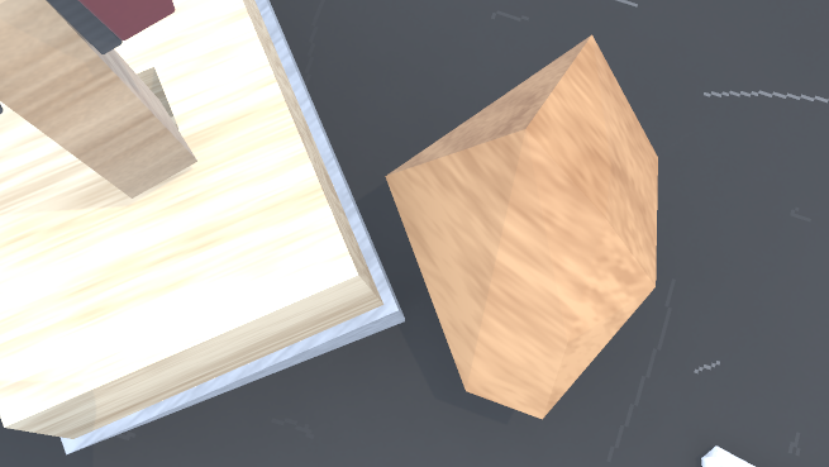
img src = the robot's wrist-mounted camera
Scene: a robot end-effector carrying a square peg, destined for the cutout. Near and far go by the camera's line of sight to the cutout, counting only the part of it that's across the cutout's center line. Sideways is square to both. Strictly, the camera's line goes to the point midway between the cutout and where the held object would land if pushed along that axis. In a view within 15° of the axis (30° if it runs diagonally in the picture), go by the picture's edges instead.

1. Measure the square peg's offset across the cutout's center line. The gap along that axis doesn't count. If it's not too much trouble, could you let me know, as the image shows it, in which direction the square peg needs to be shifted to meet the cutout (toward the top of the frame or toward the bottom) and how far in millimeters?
Toward the top of the frame, 2.5 mm
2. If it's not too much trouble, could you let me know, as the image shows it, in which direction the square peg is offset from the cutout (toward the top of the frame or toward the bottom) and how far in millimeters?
Toward the bottom of the frame, 2.5 mm
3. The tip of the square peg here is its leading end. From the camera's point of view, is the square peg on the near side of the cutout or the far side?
The near side.
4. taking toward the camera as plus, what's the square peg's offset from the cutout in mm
+7.8 mm
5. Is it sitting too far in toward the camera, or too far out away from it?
Too far in toward the camera
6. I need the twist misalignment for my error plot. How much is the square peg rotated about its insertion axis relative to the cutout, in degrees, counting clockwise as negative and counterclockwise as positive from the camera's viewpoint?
9°
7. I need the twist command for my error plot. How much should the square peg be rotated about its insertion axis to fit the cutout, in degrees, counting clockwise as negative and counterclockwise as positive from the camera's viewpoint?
-9°
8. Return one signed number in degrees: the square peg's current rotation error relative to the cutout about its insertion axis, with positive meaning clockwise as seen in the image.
-9
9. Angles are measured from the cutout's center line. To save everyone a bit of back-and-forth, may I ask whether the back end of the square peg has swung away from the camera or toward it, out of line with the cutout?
Toward
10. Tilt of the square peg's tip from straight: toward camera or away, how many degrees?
Away, 7°
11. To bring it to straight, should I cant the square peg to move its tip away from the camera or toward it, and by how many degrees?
Tip toward the camera, 7°
